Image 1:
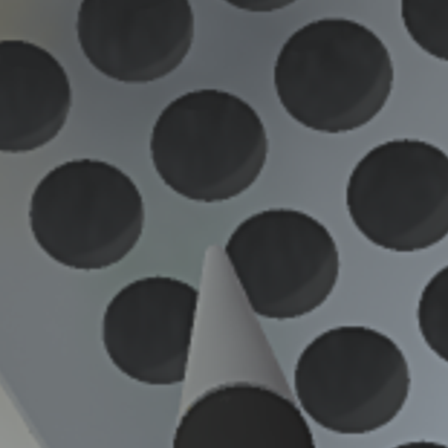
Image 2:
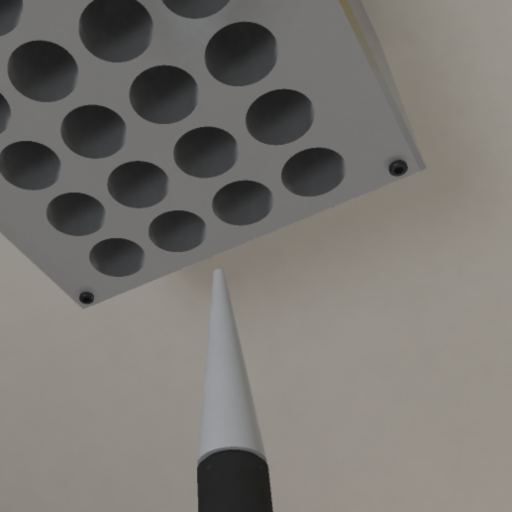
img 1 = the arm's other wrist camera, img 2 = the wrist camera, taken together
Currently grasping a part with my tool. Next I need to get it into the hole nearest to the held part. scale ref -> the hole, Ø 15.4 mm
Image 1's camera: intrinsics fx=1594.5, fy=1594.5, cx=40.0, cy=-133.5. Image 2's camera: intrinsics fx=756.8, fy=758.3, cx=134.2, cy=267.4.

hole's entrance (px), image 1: [208, 146]
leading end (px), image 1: [215, 254]
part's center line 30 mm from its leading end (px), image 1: [233, 380]
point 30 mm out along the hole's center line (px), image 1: [221, 228]
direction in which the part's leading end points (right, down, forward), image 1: [0.06, -0.14, 0.99]
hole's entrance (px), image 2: [206, 153]
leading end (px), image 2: [218, 272]
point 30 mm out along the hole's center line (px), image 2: [212, 245]
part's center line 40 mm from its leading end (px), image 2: [231, 452]
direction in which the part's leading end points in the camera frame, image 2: [0.02, -0.74, 0.67]
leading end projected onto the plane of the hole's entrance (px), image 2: [210, 152]
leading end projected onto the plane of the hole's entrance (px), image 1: [201, 146]
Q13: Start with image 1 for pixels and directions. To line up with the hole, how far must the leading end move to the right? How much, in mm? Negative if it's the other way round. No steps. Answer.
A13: 1.0
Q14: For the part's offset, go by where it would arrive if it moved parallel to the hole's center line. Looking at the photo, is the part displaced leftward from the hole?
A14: Yes
